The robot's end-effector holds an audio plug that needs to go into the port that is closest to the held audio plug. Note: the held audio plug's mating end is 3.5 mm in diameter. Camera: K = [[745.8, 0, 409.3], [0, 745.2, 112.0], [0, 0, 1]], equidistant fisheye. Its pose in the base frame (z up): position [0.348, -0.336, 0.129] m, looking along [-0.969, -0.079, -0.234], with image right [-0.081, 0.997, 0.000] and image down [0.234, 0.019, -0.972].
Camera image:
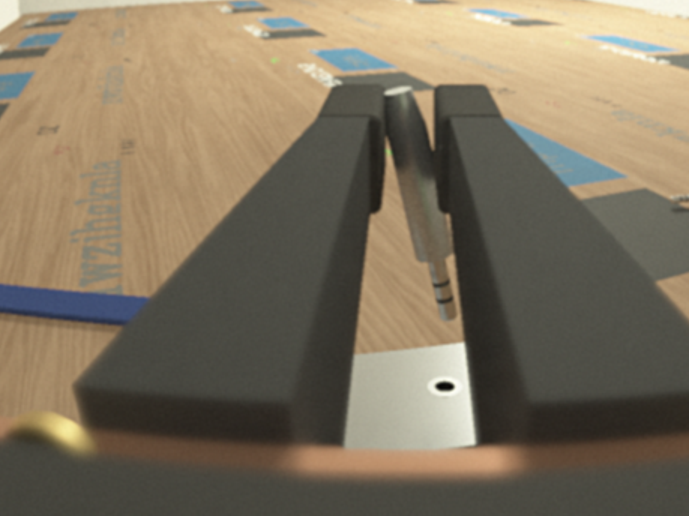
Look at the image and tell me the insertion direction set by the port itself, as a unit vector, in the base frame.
[0.00, 0.00, -1.00]
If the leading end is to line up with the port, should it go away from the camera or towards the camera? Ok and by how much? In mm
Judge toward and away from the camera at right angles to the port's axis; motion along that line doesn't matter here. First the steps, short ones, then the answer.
Leading end at (449,318), port at (445,386)
Gap along the axis ≈ 14.7 mm
Pushed straight in, it lands at (447,381)
Its miss has a component of 5.5 px away from the camera
Scale that way ≈ 2.79 px/mm
Offset = 5.5 / 2.79 = 2.0 mm
Answer: towards, 2.0 mm
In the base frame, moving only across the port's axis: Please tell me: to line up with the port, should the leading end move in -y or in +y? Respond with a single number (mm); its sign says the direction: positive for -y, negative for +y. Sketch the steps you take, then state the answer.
Move right ≈ -0.5 mm, along [-0.02, 1.00, 0.00]
Move away from the camera ≈ -2.0 mm, along [-1.00, -0.02, 0.00]
y: -0.5 × 1.0 + -2.0 × -0.02 = -0.5 mm
Answer: 0.5
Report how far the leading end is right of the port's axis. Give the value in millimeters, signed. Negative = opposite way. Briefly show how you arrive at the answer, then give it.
Leading end at (449,318), port at (445,386)
Gap along the axis ≈ 14.7 mm
Pushed straight in, it lands at (447,381)
Its miss has a component of 2.6 px right
Scale that way ≈ 5.05 px/mm
Offset = 2.6 / 5.05 = 0.5 mm
Answer: 0.5
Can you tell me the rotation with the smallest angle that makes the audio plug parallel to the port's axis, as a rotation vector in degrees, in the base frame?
[-12, -1, 0]
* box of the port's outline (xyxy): [434, 380, 455, 392]
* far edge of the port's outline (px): (445,380)
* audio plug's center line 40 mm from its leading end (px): (404,119)
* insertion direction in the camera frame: [0.00, 0.97, 0.23]
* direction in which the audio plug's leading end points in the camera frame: [0.21, 0.95, 0.22]
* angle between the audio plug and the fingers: 90 degrees
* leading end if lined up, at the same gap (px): (446,323)
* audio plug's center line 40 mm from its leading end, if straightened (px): (453,114)
